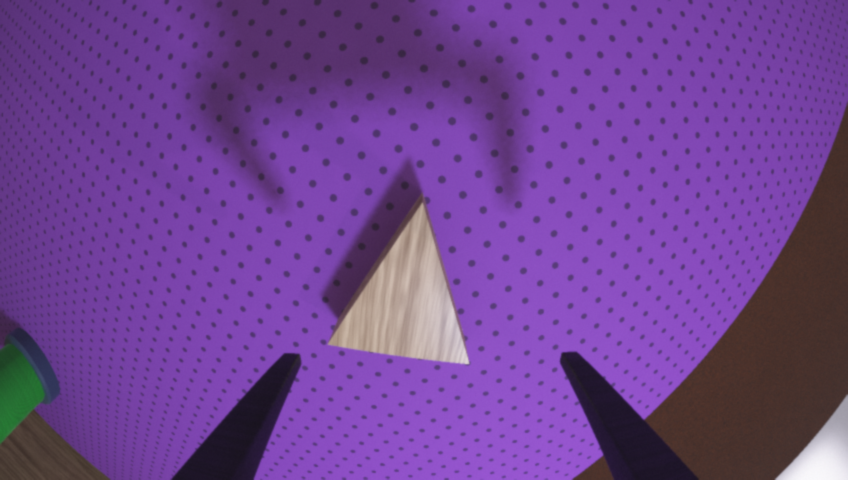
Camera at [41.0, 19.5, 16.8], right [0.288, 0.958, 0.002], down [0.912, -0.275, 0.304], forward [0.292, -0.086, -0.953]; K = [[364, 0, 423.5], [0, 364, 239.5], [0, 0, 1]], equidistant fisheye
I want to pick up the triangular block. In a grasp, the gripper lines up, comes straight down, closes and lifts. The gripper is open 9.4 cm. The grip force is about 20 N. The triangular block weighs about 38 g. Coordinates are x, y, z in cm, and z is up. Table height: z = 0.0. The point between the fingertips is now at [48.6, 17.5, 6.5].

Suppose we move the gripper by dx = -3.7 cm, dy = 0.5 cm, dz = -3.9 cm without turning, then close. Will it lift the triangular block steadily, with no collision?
No
